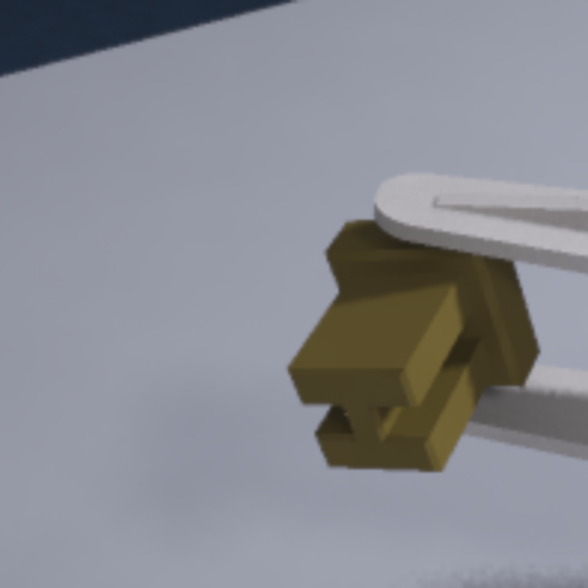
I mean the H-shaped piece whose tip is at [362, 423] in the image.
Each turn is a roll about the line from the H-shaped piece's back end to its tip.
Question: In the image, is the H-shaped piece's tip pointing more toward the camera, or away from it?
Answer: toward
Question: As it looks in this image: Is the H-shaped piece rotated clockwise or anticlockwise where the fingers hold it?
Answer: anticlockwise
